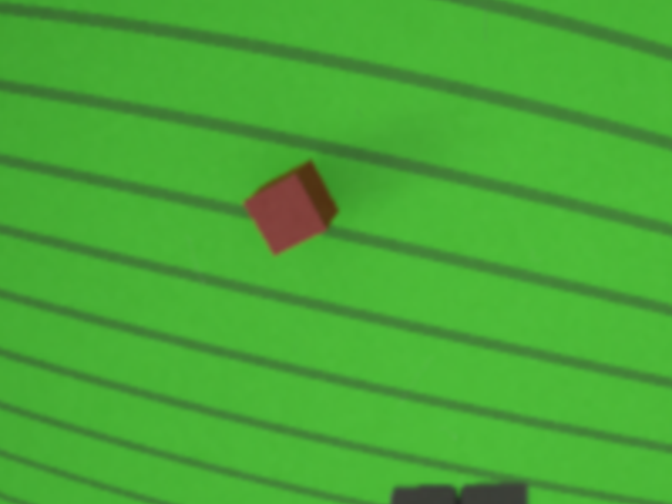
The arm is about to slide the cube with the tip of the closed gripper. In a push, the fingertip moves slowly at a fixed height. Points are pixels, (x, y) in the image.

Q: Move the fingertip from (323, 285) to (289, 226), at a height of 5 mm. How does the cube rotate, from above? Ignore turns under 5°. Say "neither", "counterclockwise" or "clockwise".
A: clockwise
